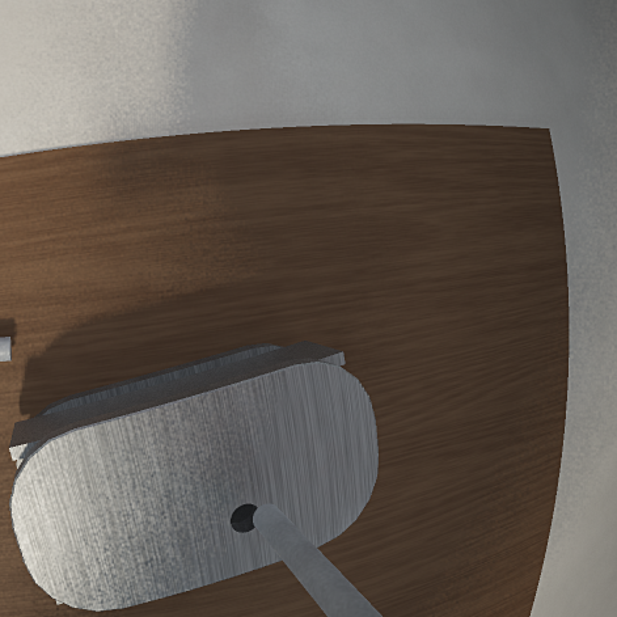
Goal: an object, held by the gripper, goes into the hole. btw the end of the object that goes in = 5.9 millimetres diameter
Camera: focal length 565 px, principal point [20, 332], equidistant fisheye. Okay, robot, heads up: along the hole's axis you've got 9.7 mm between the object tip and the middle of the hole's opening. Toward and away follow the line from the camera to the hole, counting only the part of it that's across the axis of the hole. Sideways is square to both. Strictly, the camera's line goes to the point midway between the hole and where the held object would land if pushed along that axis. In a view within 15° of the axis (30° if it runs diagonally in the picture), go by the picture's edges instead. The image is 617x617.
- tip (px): [266, 517]
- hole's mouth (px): [245, 518]
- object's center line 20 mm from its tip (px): [304, 559]
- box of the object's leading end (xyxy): [252, 503, 279, 530]
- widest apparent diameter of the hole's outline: 32 px
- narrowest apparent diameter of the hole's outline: 26 px
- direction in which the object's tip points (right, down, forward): [0.06, -0.07, 1.00]
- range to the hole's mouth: 12.9 cm
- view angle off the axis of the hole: 32°
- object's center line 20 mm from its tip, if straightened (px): [304, 563]
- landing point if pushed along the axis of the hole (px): [250, 498]
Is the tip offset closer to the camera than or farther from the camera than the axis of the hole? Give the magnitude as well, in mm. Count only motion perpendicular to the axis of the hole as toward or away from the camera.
3.1 mm closer
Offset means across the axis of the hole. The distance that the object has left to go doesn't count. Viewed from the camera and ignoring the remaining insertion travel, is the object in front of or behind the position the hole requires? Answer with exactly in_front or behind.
in_front
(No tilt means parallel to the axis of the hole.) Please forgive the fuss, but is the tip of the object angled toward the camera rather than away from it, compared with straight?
No
